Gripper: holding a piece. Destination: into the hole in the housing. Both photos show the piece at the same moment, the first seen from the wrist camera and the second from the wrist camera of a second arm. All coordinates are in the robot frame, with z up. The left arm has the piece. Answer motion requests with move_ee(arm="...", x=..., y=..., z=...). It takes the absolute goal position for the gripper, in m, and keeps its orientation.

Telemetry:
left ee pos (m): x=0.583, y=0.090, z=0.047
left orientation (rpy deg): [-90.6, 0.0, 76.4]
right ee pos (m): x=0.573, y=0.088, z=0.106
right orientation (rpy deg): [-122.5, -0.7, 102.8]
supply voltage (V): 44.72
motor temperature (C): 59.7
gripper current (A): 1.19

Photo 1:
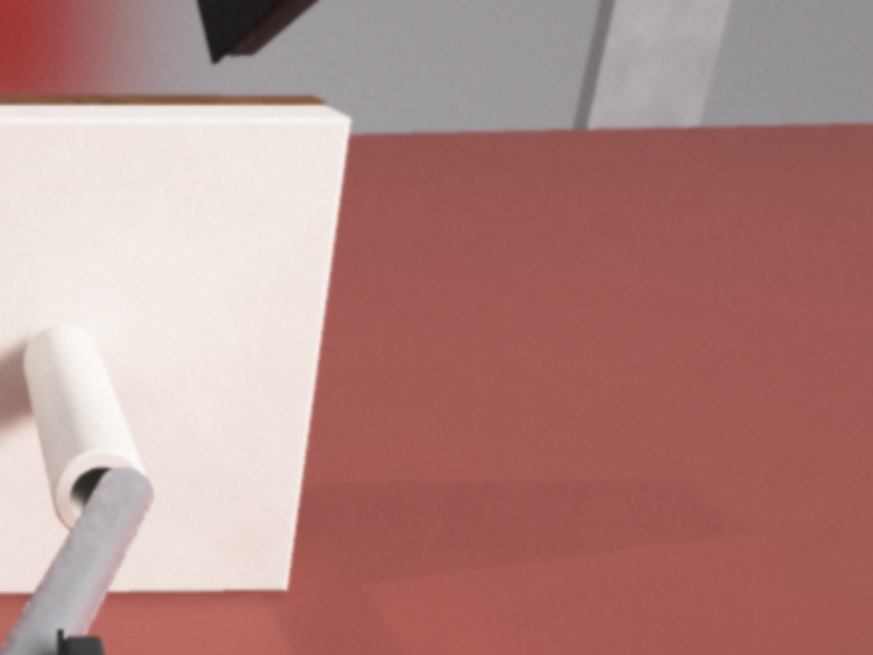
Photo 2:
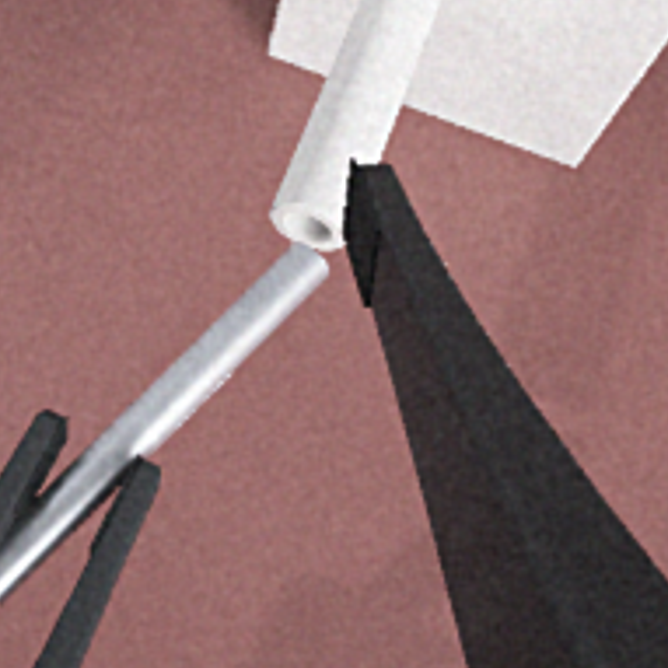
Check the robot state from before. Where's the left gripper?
x=0.583, y=0.090, z=0.047
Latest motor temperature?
59.7 C
